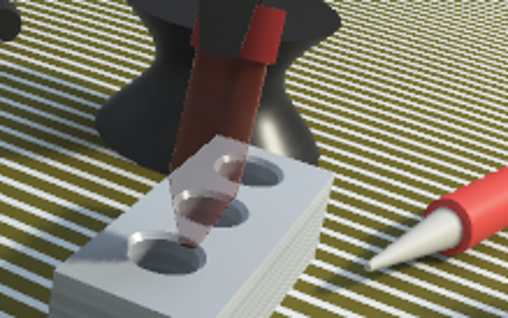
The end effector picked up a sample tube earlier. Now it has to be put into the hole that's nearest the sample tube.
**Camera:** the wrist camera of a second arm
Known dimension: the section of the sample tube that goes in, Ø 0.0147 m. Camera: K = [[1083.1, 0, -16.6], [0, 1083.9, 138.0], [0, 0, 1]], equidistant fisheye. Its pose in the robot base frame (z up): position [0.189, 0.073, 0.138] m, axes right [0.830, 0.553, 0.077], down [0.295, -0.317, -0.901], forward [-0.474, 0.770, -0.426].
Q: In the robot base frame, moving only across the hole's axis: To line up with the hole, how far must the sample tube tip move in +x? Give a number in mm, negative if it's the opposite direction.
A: -4.5
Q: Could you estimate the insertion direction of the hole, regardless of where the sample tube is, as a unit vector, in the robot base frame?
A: [0.00, 0.00, -1.00]
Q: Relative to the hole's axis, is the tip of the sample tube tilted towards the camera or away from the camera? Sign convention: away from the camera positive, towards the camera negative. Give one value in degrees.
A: -15.8
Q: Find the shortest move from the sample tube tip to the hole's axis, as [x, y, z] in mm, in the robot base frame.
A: [-4.5, -0.7, 0.0]
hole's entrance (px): [164, 252]
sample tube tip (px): [188, 246]
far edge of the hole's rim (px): [168, 234]
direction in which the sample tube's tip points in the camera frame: [-0.19, 0.97, 0.18]
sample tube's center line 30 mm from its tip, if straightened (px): [212, 113]
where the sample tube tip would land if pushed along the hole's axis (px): [185, 258]
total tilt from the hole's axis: 16.1 deg
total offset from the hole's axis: 4.6 mm
